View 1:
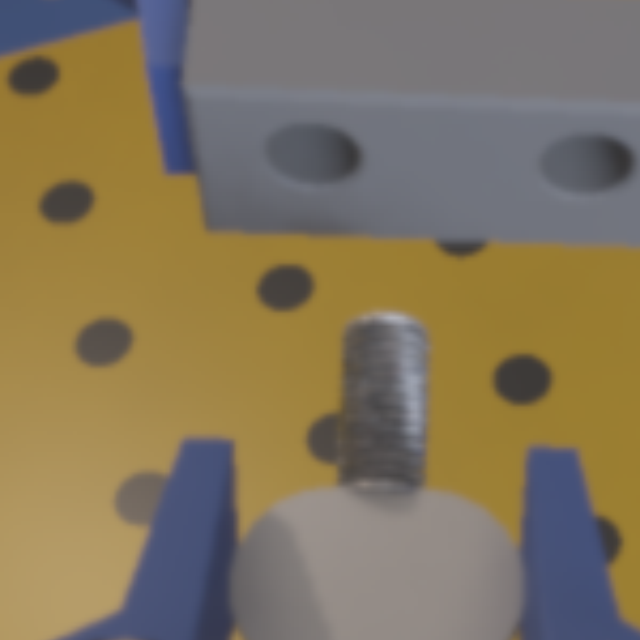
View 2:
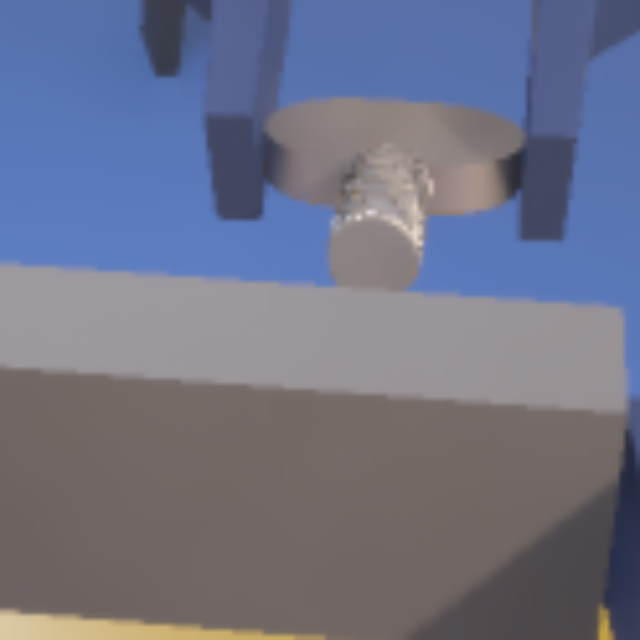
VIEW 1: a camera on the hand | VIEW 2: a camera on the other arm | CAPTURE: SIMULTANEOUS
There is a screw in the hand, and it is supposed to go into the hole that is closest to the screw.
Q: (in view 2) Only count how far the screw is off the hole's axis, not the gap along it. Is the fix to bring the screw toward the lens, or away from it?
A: Toward the lens, 1.0 mm.
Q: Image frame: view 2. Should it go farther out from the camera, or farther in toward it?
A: Farther in toward the camera, 1.0 mm.
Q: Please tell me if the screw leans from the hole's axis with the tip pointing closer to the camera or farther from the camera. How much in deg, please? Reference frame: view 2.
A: 5.9° closer
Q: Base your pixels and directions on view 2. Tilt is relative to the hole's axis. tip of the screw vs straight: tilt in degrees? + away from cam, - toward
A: -5.9°
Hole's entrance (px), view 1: (312, 158)
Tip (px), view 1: (386, 332)
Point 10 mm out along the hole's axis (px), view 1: (308, 226)
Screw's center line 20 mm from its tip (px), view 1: (381, 498)
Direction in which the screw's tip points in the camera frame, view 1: [0.00, -0.92, 0.40]
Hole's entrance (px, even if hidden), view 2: (453, 390)
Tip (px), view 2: (373, 258)
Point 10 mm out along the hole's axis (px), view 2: (458, 333)
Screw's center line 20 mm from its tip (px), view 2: (387, 187)
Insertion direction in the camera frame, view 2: [-0.10, 0.55, -0.83]
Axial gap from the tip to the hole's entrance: 24.2 mm
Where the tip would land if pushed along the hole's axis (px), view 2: (351, 386)
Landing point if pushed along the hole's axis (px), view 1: (391, 163)
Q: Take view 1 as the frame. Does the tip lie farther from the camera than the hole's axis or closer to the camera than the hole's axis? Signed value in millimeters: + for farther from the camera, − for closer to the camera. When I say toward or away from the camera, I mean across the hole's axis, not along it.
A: 0.0
